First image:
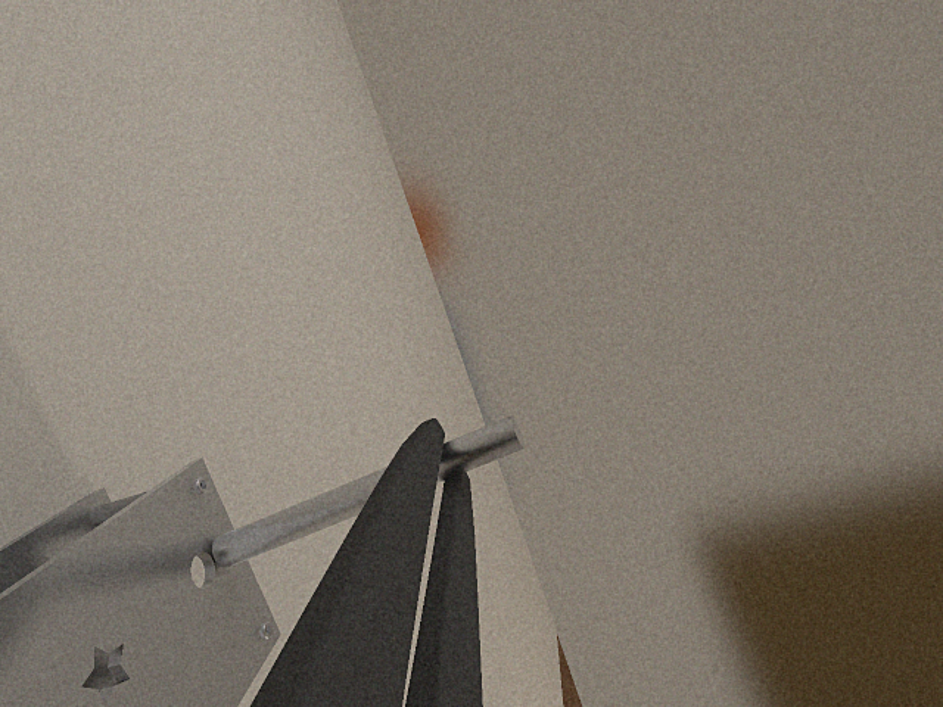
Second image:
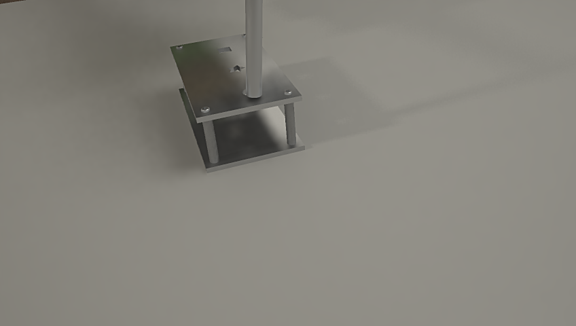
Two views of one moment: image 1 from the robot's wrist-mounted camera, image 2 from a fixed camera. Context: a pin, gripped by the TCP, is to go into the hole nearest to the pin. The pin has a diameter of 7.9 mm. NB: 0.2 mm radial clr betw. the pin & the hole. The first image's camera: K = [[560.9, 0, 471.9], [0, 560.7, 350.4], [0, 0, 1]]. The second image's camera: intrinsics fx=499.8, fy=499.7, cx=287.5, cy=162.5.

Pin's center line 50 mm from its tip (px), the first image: [402, 478]
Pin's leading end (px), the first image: [223, 551]
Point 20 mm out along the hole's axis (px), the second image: [245, 54]

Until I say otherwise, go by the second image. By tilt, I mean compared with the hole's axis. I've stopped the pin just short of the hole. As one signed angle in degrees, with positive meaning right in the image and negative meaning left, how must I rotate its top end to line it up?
-6°
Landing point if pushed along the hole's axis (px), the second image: [254, 97]
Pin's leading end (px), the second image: [253, 94]
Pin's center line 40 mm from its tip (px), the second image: [253, 14]
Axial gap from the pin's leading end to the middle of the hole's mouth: 1.5 mm
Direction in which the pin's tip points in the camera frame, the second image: [-0.04, 0.85, 0.53]

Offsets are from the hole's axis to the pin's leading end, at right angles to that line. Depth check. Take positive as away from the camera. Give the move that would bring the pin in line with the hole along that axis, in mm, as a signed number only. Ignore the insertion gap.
+6.8

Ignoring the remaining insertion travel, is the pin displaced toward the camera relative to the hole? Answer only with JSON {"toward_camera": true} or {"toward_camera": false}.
{"toward_camera": true}
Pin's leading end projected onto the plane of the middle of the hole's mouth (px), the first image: [218, 552]

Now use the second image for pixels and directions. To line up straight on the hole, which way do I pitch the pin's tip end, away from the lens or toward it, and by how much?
Away from the lens, 2°
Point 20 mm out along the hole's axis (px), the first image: [279, 549]
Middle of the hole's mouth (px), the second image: [250, 91]
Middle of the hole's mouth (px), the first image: [203, 570]
